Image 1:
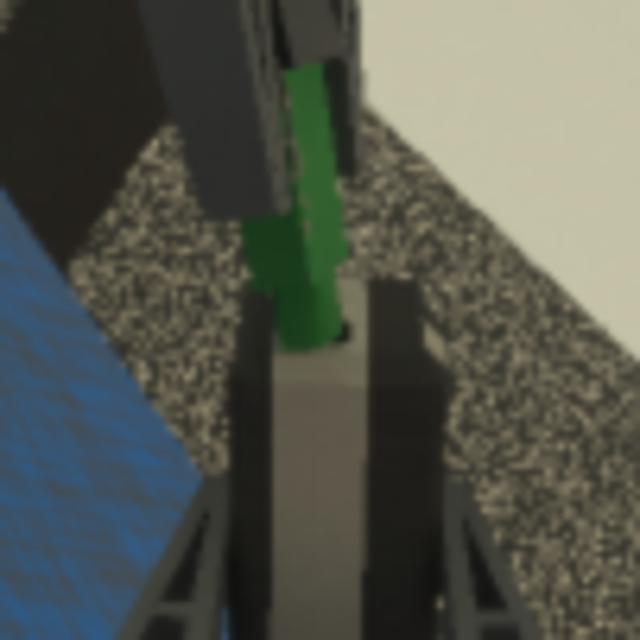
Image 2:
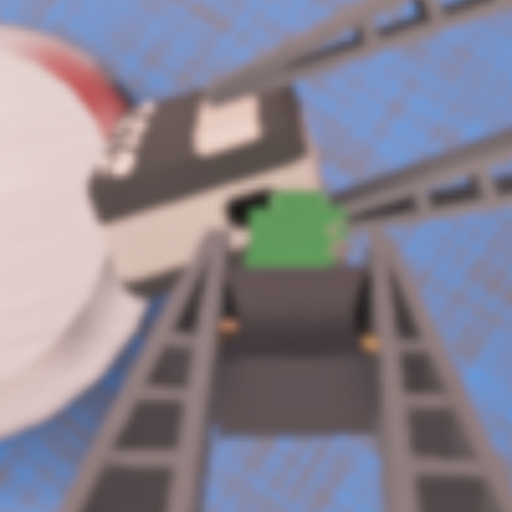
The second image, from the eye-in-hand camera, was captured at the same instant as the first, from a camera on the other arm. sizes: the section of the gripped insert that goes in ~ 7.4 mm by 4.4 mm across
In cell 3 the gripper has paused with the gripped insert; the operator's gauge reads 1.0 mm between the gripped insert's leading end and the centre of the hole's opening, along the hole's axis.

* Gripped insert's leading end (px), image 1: (312, 340)
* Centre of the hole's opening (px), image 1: (325, 331)
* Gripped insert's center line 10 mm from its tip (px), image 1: (294, 222)
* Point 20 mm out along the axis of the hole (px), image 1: (329, 102)
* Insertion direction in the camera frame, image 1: [-0.01, 0.94, 0.33]
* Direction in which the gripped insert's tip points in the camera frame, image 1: [0.15, 0.96, 0.23]
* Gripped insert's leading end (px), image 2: (299, 204)
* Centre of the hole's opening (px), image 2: (253, 208)
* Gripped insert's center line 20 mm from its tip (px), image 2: (297, 289)
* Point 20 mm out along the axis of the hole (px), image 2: (252, 263)
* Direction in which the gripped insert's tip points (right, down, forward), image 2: [0.04, -0.43, 0.90]
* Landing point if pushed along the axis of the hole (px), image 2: (299, 201)
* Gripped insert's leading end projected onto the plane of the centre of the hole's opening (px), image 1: (312, 352)
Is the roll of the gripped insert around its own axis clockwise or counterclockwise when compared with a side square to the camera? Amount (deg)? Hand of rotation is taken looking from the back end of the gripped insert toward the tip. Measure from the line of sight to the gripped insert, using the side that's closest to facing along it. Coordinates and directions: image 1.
Unclear from this view: probably between 38° clockwise and 4° clockwise. A closer look or another angle would help.
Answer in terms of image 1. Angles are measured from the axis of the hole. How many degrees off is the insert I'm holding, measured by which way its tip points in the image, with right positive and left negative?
10°
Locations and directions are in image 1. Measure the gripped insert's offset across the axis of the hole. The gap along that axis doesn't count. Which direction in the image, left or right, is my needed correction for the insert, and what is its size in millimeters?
Right, 1.1 mm
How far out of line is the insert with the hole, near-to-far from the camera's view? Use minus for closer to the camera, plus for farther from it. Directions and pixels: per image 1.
-5.7 mm
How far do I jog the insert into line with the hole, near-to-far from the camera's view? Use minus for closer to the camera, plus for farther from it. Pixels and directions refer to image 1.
+5.7 mm
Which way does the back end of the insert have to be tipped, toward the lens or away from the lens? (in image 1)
Toward the lens
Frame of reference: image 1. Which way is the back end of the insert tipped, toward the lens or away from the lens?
Away from the lens
